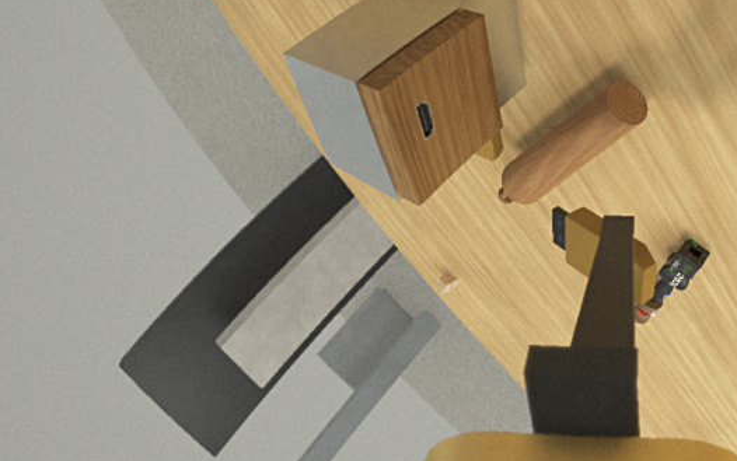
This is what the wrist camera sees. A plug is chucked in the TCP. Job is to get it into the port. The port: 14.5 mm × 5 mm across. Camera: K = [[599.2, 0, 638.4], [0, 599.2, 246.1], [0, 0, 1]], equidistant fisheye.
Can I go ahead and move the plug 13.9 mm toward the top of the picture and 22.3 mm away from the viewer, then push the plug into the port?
No. That move goes the wrong way. Swing the plug's tail end 6 degrees toward the top of the picture and 14 degrees away from the viewer, pivoting on its tip. Twist it 14 degrees anticlockwise, as seen from its tail end. Move the plug 13.9 mm toward the top of the picture and 22.3 mm toward the viewer. Then guide it straight in.

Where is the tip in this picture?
[556, 223]

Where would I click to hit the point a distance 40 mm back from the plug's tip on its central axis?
[642, 279]

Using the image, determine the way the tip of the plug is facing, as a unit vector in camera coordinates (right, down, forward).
[-0.72, -0.45, 0.52]

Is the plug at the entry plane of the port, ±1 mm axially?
no

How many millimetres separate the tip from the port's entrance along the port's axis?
53.3 mm

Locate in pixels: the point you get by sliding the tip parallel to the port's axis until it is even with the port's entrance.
[444, 169]
